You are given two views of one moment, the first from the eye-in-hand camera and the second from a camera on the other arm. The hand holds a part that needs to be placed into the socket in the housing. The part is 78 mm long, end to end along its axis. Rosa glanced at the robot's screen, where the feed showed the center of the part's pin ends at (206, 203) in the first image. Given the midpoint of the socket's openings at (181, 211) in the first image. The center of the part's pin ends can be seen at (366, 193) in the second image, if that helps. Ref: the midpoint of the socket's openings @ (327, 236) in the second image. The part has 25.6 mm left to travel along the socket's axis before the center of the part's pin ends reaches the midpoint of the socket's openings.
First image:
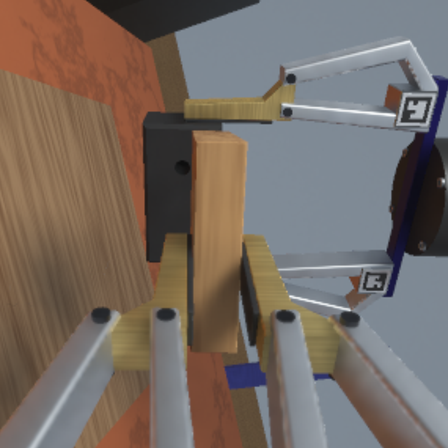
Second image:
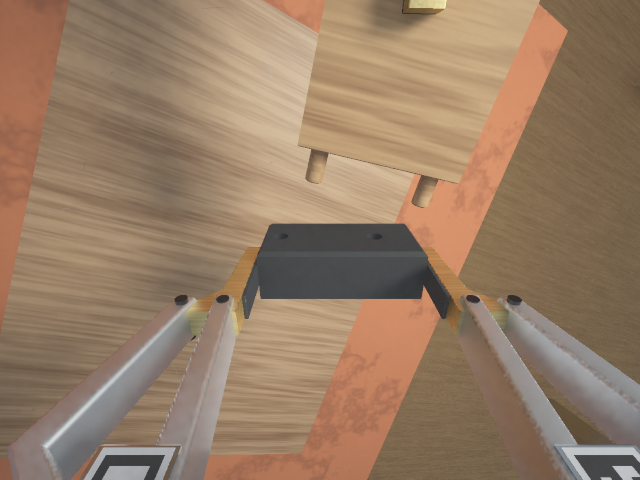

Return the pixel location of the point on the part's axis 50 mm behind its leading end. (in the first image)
(212, 230)
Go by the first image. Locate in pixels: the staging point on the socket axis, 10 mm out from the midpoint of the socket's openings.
(180, 220)
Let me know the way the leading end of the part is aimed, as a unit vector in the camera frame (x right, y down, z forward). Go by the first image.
[0.00, -0.27, 0.96]
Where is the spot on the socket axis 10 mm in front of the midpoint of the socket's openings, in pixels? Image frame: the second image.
(327, 217)
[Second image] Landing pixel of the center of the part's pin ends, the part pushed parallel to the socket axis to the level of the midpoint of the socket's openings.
(363, 246)
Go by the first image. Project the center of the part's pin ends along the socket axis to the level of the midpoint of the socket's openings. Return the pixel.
(206, 182)
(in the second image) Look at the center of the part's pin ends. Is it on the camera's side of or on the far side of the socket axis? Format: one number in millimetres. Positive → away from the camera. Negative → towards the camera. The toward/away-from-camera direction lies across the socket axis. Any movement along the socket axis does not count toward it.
-11
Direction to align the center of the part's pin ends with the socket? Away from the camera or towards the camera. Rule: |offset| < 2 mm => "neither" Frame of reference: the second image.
Away
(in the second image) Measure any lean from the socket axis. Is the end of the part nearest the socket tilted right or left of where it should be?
left
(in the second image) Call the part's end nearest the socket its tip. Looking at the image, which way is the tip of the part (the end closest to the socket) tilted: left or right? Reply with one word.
left
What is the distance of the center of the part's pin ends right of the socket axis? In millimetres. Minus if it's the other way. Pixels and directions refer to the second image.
17
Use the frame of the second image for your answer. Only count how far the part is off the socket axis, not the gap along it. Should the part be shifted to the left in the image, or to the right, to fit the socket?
It should be shifted to the left.
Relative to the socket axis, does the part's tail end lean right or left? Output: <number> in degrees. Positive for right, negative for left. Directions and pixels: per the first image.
1.6
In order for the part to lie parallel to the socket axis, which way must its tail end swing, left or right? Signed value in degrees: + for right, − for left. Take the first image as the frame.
-1.6
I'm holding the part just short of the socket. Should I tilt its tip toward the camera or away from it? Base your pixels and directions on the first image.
Toward the camera.
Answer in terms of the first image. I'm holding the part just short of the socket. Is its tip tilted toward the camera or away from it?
Away from the camera.
